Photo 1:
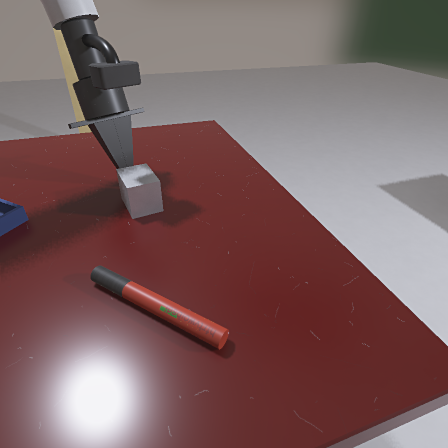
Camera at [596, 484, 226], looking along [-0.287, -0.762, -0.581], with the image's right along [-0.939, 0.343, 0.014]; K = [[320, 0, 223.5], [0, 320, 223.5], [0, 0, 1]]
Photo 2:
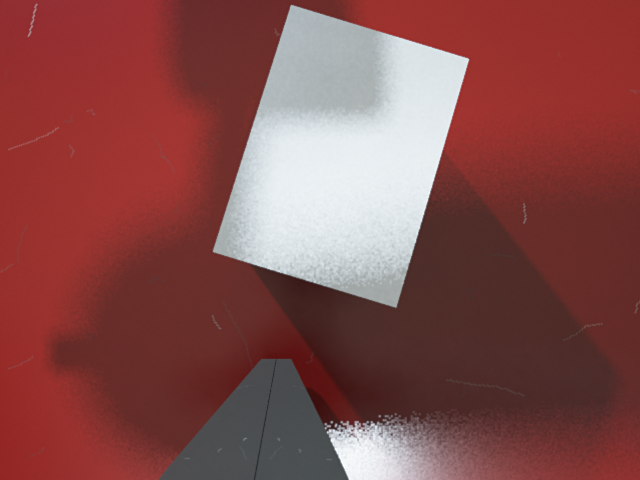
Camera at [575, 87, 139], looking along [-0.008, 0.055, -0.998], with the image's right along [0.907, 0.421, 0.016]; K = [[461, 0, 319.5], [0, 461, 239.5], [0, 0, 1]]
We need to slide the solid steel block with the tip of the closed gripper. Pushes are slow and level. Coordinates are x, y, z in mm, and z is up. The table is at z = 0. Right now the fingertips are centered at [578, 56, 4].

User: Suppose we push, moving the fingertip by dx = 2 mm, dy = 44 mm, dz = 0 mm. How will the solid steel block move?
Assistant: It slides, and turns counterclockwise by about 15° (seen from above).

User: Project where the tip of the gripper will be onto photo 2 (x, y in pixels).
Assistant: [345, 232]

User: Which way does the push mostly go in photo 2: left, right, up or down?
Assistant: up

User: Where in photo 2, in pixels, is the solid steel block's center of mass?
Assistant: [337, 173]

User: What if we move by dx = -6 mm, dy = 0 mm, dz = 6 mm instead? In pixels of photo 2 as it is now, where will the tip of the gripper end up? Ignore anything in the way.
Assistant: [254, 362]

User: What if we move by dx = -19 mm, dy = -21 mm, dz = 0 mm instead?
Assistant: [185, 405]

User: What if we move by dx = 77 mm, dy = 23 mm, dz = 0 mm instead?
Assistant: [551, 406]

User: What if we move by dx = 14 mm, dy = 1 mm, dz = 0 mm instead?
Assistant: [321, 385]
